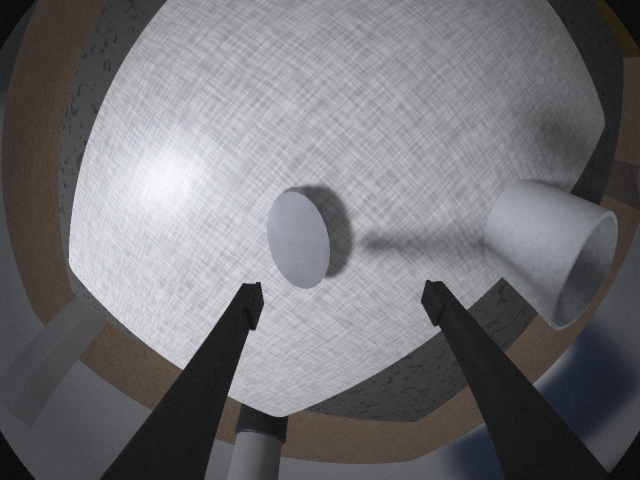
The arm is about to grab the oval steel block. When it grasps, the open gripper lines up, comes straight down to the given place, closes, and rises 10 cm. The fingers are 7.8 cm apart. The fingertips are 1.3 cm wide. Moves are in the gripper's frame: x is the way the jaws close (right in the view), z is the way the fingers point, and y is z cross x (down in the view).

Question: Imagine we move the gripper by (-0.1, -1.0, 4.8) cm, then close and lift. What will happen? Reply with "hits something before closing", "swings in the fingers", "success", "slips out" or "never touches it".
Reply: hits something before closing
